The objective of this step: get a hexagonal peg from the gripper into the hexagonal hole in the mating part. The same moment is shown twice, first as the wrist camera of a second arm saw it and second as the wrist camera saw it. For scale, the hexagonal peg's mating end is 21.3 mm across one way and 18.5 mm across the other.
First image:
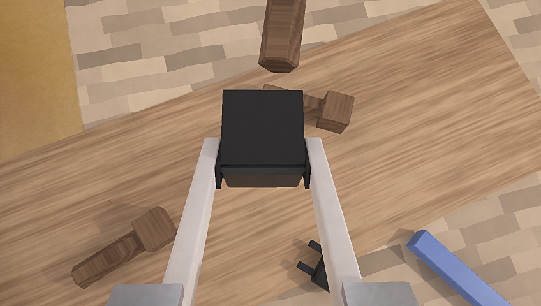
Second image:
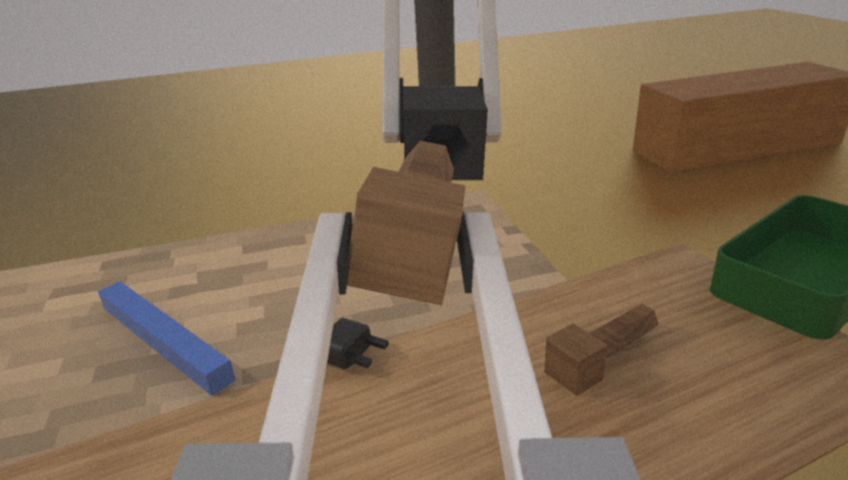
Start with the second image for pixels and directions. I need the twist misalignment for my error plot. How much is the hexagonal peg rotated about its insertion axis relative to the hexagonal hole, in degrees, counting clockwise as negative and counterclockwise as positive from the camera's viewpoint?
-9°

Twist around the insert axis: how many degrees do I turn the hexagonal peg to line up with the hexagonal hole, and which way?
9°, counterclockwise

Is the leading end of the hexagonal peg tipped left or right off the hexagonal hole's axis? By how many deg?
7° right

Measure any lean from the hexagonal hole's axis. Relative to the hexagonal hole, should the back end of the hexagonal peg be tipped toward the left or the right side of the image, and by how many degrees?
Toward the right side, 7 degrees

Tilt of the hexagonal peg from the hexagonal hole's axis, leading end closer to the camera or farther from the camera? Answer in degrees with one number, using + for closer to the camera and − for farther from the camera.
-7

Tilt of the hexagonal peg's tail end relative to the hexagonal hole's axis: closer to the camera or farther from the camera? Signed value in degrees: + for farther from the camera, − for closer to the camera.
-7

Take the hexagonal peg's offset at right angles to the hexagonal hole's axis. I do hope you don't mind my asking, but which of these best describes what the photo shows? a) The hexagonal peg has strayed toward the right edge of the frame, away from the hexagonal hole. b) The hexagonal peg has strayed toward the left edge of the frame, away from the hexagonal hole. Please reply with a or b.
b

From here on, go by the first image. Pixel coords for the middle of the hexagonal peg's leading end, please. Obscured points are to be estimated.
[277, 66]

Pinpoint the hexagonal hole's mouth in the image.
[262, 103]

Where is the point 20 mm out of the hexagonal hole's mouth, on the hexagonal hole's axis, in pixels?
[262, 68]

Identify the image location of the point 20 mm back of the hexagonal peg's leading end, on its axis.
[282, 31]

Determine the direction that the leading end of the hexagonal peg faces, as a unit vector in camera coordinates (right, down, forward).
[-0.13, 0.98, -0.17]

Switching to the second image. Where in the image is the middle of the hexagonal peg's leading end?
[429, 163]

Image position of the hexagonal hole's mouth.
[444, 145]

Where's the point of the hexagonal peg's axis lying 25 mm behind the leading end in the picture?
[423, 182]

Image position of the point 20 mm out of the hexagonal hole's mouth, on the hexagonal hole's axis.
[447, 162]

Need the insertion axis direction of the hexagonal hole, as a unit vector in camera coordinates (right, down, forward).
[-0.03, -0.49, 0.87]

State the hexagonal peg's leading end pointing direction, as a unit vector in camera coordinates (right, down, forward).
[0.10, -0.40, 0.91]

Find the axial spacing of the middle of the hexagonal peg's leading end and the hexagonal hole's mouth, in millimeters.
21

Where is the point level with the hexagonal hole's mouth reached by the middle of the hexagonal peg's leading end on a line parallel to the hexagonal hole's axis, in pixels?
[427, 146]

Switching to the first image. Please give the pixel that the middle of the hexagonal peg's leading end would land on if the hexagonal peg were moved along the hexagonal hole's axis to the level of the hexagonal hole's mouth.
[278, 104]
